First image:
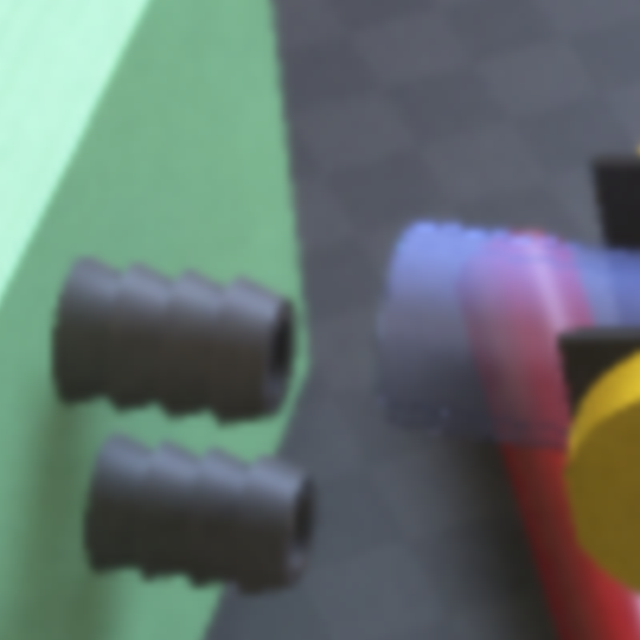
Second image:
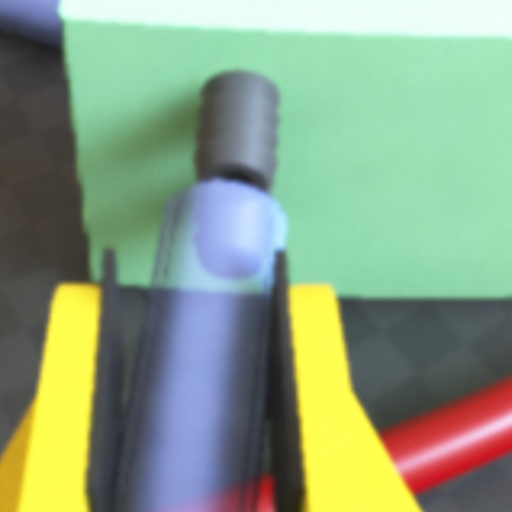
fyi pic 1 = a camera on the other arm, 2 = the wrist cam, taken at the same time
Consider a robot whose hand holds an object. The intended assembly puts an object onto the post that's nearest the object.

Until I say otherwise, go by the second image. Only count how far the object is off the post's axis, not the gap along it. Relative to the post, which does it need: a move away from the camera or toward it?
away
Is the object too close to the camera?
Yes.
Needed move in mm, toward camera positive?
-4.9 mm
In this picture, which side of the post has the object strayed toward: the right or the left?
It has strayed toward the left.
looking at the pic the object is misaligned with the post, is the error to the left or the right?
to the left
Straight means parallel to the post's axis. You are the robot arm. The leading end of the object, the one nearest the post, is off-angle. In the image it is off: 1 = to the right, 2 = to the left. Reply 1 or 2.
1
